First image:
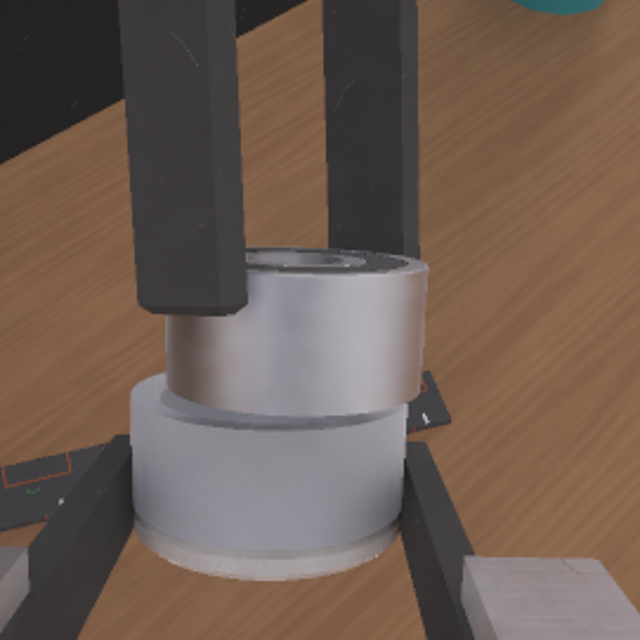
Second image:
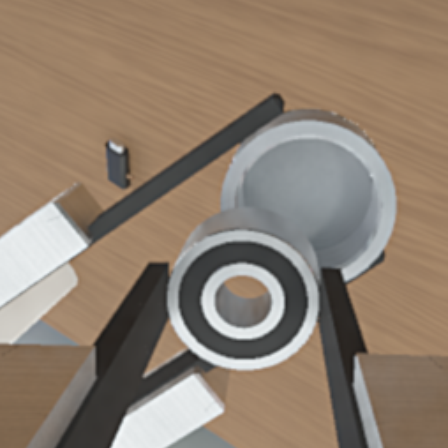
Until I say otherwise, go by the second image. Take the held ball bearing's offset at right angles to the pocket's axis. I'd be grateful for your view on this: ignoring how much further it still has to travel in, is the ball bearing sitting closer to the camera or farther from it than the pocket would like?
farther
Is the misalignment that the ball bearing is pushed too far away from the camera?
Yes
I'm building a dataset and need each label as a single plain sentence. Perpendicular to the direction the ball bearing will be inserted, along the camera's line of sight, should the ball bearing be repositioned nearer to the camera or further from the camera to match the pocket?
It should be repositioned nearer to the camera.
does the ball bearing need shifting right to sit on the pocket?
yes
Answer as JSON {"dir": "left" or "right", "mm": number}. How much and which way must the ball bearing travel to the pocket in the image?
{"dir": "right", "mm": 13.8}
